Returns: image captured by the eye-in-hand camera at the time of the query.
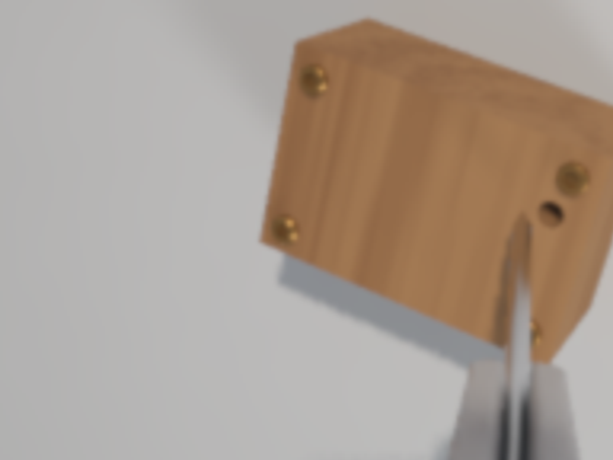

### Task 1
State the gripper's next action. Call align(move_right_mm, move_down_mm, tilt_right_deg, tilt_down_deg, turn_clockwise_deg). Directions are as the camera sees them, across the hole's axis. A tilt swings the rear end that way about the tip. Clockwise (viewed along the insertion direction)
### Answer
align(4.3, 0.6, -18, -11, 0)

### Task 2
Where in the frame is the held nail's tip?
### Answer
(522, 212)

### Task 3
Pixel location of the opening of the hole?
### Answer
(550, 214)

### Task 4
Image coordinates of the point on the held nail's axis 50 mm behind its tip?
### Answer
(515, 399)

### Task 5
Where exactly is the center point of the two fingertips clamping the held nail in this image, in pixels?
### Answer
(516, 378)

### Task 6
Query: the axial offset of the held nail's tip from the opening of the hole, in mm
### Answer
2.5 mm

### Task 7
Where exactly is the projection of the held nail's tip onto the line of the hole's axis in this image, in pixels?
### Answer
(546, 219)

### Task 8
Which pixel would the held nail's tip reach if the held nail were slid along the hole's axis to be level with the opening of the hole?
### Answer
(527, 208)

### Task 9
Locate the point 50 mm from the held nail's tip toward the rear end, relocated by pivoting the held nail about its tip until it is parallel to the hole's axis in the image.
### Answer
(397, 327)
